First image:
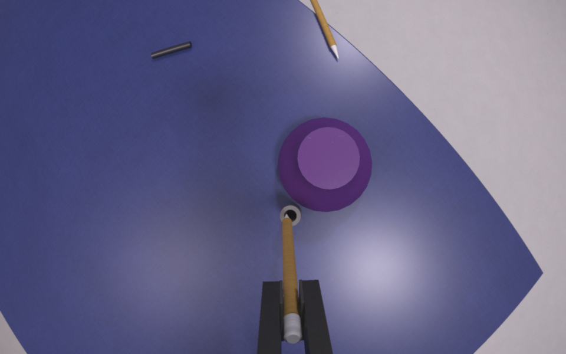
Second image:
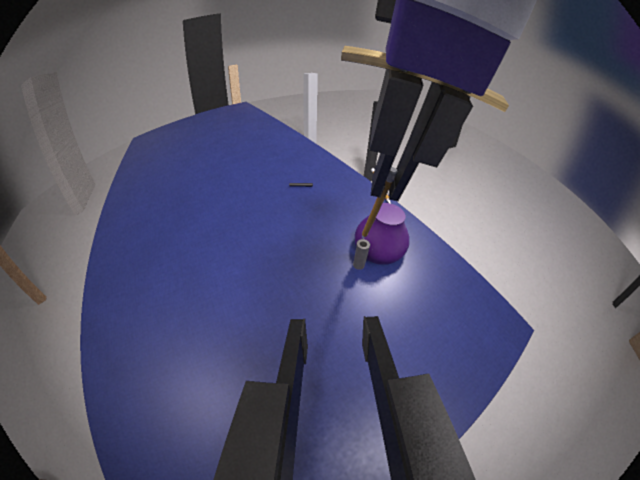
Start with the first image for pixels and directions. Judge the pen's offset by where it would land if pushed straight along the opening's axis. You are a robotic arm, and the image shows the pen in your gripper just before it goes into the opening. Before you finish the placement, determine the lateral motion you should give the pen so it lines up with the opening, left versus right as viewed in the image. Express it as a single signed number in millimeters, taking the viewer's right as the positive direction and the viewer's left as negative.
+2.4 mm

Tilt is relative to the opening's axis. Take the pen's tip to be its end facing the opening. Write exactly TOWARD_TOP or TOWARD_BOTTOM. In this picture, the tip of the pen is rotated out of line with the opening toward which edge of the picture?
TOWARD_TOP

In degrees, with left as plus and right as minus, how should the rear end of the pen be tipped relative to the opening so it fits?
+5°

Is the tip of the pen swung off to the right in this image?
No.

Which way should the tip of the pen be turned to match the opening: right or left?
Right

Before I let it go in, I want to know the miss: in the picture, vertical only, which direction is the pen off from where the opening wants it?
Up
